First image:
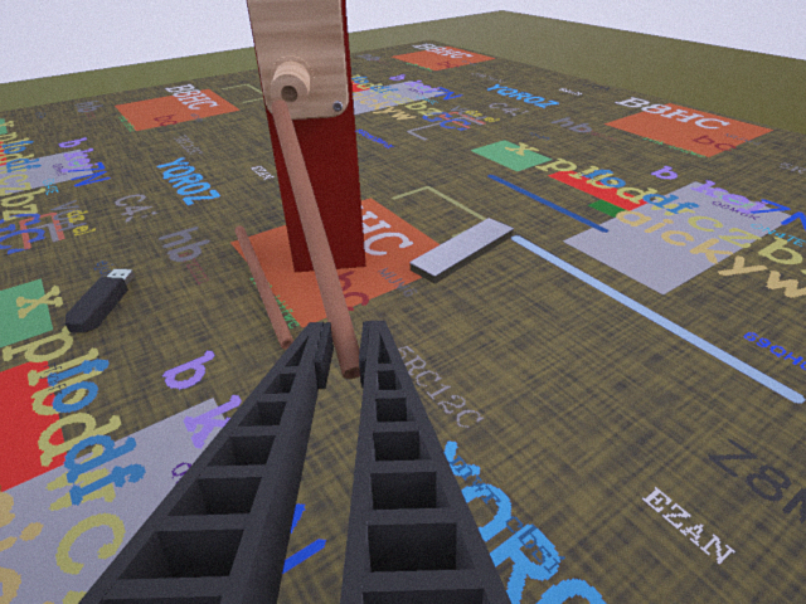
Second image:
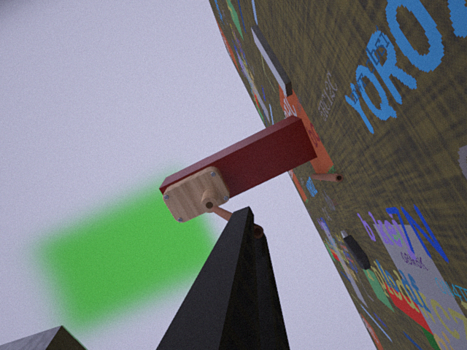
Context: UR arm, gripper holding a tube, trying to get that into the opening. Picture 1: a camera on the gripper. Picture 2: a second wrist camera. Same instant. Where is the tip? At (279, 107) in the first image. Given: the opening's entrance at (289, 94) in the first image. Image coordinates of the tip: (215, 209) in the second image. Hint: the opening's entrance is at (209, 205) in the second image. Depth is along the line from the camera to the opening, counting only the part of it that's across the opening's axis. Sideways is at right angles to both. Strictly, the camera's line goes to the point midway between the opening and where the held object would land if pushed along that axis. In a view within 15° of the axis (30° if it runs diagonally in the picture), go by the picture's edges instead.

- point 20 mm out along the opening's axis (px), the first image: (286, 108)
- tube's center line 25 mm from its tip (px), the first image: (289, 144)
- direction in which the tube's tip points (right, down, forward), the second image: [-0.22, 0.02, 0.97]
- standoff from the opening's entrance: 4.2 mm
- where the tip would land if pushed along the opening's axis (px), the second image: (215, 207)
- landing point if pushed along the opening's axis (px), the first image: (280, 104)

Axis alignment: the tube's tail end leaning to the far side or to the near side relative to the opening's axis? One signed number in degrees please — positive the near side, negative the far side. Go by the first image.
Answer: -13.1

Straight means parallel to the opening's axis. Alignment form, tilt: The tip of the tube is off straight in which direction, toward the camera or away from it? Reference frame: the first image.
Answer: The tip is off straight by 13.1° toward the camera.

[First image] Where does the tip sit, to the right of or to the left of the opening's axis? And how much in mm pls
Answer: left, 2.7 mm

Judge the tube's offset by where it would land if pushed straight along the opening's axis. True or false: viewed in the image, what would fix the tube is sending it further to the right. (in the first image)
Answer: True

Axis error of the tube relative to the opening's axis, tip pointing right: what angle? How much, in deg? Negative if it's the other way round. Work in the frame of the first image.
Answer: -16.4

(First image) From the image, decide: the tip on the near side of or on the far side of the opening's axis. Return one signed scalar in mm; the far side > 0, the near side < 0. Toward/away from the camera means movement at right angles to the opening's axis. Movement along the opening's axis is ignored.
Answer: 5.5

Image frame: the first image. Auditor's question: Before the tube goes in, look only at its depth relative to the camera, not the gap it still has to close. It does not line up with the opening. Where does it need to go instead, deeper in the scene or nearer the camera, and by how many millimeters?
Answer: Nearer the camera, 5.5 mm
